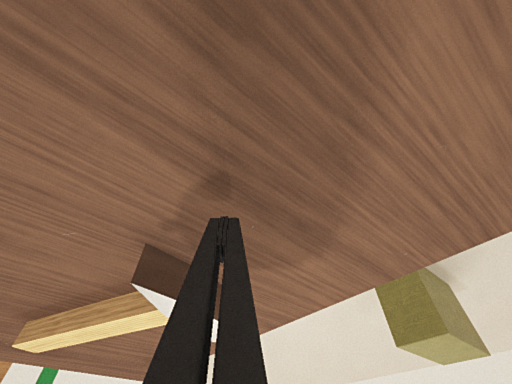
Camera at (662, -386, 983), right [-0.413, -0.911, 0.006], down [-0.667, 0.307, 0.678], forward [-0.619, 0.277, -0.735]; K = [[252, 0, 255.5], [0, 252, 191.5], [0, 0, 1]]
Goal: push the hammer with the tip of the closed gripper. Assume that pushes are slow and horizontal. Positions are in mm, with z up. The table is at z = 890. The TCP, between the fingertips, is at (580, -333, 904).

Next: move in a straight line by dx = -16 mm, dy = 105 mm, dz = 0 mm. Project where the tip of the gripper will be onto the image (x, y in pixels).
(95, 284)

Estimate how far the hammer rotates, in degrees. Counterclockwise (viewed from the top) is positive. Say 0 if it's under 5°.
37

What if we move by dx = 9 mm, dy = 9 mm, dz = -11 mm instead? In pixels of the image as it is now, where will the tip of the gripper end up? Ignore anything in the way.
(203, 202)

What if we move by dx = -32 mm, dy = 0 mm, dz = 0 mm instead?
(253, 258)
